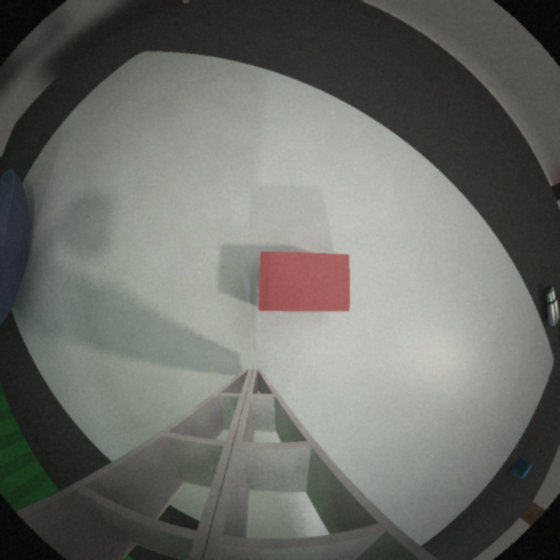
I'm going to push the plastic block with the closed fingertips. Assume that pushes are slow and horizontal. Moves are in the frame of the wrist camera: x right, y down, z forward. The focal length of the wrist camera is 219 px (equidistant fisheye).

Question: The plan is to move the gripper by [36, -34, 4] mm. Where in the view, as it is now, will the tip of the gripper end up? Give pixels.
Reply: [338, 300]

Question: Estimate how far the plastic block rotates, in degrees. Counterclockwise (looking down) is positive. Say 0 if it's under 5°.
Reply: 25
